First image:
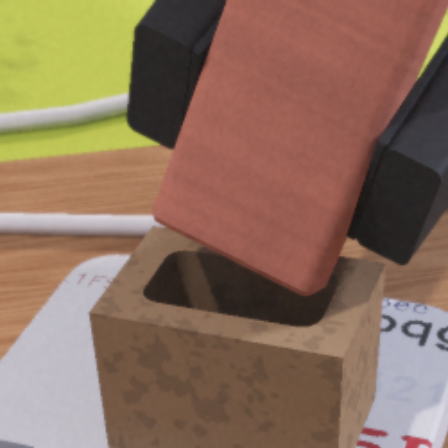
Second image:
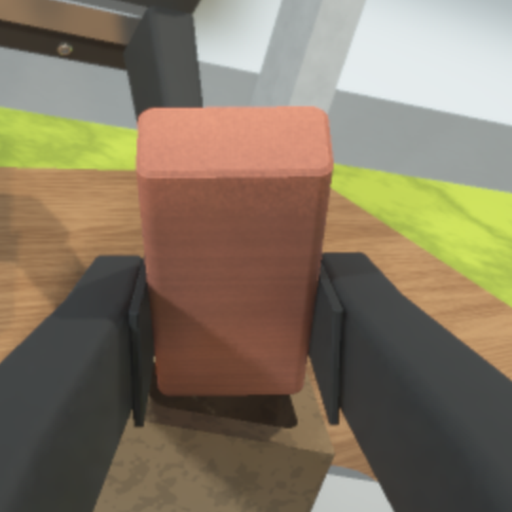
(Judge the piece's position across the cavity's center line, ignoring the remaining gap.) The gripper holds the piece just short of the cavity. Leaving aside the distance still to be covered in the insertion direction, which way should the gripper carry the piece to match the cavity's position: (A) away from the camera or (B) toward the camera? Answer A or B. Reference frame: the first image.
A

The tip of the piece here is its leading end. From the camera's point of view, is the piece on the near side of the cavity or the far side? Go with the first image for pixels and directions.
The near side.

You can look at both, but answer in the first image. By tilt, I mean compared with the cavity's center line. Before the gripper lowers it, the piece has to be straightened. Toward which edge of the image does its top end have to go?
Left

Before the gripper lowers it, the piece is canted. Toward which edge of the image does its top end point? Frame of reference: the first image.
Right

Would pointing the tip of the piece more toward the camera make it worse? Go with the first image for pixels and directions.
Yes

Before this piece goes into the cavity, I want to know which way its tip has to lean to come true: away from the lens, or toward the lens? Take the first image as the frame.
Away from the lens
